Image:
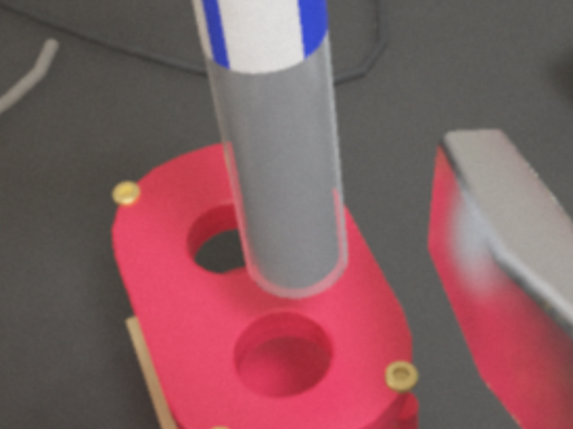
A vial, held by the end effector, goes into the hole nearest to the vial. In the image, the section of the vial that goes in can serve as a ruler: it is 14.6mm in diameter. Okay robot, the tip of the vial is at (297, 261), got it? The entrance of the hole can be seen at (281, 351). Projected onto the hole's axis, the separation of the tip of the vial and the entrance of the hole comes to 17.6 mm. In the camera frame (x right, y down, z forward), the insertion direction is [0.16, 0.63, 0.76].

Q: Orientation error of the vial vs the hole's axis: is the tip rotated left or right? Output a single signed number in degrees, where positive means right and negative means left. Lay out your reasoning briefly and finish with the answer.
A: Tip at (297, 261)
30 mm back along its center line: (275, 111)
If it were straight, that would be at (276, 117)
The difference has a component of 0.2 px left
At about 8.1 px/mm, that's 0.2 / 8.1 = 0.0 mm
Its tail end leans asin(0.0 / 30) = 0° that way
So: 0
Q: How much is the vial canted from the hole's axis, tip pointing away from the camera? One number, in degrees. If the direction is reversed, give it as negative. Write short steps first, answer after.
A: Tip at (297, 261)
30 mm back along its center line: (275, 111)
If it were straight, that would be at (276, 117)
The difference has a component of 5.8 px farther from the camera
At about 5.73 px/mm, that's 5.8 / 5.73 = 1.0 mm
Its tail end leans asin(1.0 / 30) = 2° that way, so its tip points closer to the camera
So: -2
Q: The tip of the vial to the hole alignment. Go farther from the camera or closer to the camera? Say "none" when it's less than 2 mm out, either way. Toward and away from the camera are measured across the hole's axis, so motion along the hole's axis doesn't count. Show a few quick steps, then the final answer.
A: Tip at (297, 261), hole at (281, 351)
Gap along the axis ≈ 17.6 mm
Pushed straight in, it lands at (306, 328)
Its miss has a component of 19.2 px farther from the camera
Scale that way ≈ 5.41 px/mm
Offset = 19.2 / 5.41 = 3.5 mm
So: closer
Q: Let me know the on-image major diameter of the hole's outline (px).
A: 100
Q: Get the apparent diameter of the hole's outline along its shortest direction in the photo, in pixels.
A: 84
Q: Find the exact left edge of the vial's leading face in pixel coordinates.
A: (252, 268)
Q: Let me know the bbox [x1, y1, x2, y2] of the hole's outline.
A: [232, 310, 331, 395]
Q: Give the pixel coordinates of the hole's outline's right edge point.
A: (331, 344)
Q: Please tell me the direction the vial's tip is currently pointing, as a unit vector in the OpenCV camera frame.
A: [0.17, 0.65, 0.74]
